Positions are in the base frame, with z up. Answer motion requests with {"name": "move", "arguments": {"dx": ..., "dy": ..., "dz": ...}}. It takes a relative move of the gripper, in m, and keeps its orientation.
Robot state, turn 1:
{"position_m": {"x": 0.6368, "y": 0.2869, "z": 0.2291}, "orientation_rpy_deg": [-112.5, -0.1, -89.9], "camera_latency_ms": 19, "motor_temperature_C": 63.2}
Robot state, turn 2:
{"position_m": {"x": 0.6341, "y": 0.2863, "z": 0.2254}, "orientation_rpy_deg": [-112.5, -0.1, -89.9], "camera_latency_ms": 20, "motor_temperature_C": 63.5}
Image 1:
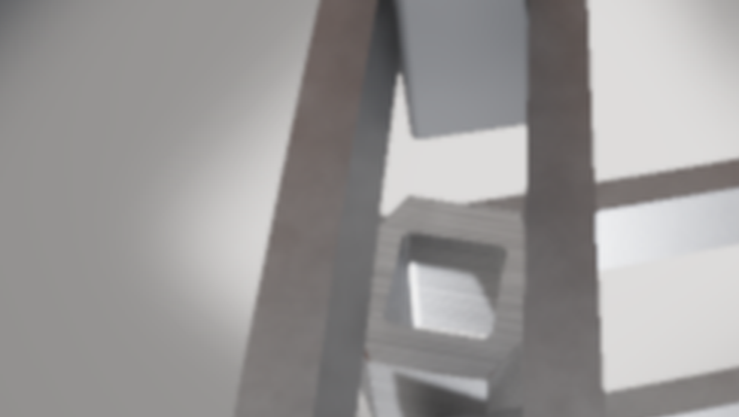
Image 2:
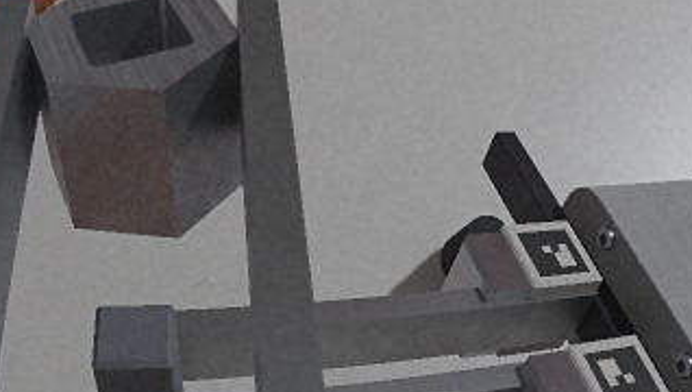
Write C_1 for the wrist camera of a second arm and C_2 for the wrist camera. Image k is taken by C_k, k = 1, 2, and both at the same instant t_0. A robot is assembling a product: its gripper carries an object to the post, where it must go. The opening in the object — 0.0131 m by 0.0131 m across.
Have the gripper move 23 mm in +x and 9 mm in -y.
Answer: {"name": "move", "arguments": {"dx": 0.0230, "dy": -0.0090, "dz": 0.0000}}
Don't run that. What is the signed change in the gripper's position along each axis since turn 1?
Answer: {"x": -0.0027, "y": -0.0006, "z": -0.0037}
